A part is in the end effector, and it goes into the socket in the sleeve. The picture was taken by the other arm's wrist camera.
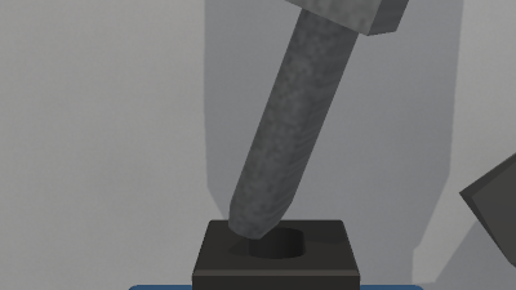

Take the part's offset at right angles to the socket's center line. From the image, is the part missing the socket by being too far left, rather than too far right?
Yes
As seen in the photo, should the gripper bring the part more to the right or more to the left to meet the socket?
It should bring it more to the right.
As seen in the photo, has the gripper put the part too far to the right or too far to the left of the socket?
It has put it too far to the left.
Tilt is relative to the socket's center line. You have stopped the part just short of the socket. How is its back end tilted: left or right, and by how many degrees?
Right, 21°
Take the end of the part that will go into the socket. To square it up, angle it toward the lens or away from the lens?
Toward the lens
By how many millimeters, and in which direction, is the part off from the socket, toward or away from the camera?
2.3 mm toward the camera
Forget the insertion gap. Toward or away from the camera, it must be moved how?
Away from the camera
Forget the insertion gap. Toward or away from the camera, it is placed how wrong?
Too much toward the camera
